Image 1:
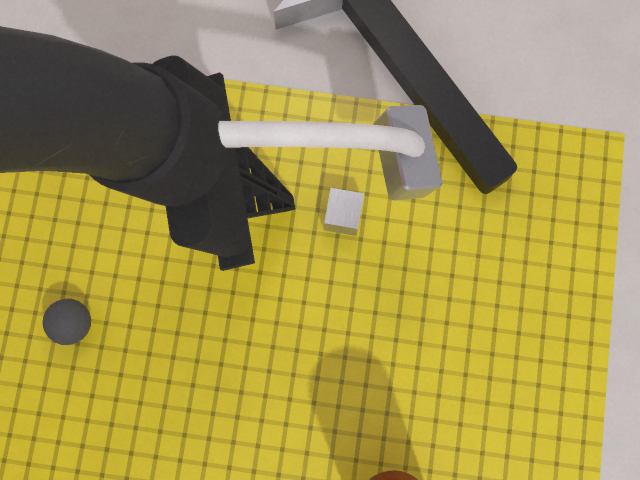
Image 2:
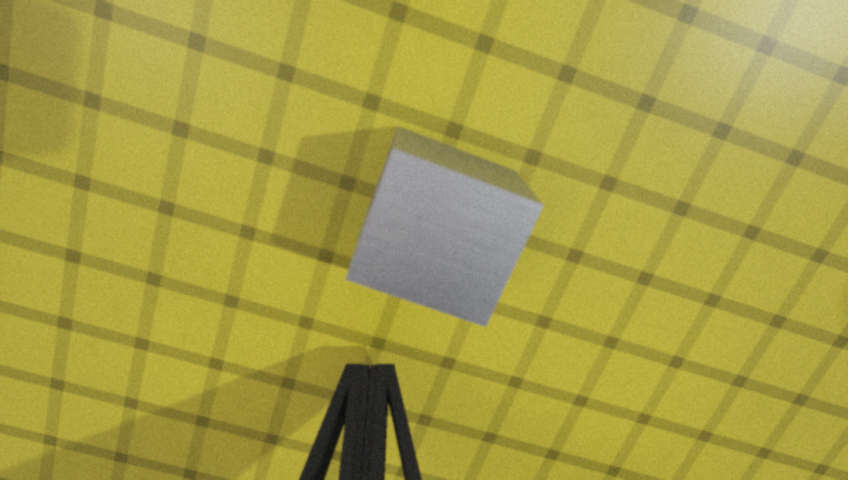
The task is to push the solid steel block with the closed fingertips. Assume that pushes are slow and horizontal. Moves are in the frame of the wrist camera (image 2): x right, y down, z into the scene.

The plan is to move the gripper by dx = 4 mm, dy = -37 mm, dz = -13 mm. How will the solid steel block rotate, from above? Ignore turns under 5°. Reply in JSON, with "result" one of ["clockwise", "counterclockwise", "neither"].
{"result": "clockwise"}
